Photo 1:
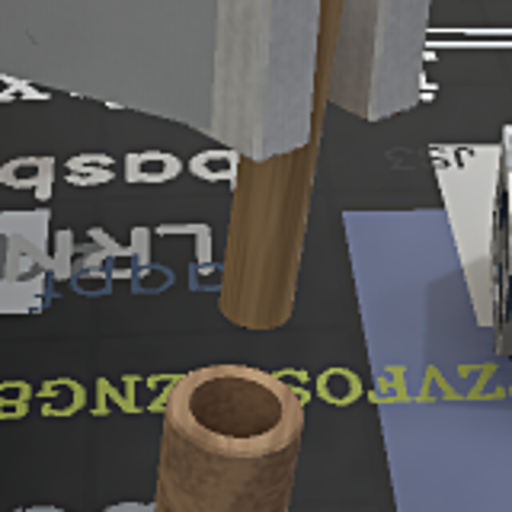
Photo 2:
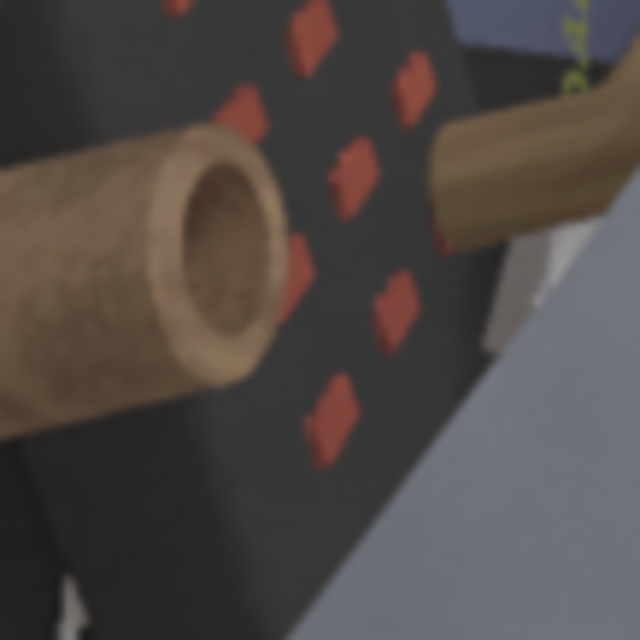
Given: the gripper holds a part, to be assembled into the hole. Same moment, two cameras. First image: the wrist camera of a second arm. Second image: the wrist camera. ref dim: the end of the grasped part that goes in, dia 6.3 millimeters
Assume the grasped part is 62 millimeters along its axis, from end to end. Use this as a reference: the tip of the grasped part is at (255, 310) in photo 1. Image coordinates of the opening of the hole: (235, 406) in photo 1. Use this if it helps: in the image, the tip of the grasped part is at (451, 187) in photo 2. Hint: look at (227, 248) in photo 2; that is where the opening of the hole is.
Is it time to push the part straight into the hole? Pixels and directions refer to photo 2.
Yes. It's lined up and straight, so guide it straight in.
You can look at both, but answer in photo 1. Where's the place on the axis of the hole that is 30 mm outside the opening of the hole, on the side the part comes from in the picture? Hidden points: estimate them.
(280, 121)
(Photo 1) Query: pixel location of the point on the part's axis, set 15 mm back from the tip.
(276, 162)
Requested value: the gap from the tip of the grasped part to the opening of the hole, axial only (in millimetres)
11.3 mm
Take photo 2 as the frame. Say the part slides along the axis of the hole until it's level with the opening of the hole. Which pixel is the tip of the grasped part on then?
(231, 240)
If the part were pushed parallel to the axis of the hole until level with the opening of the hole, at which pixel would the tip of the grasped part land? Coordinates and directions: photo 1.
(239, 409)
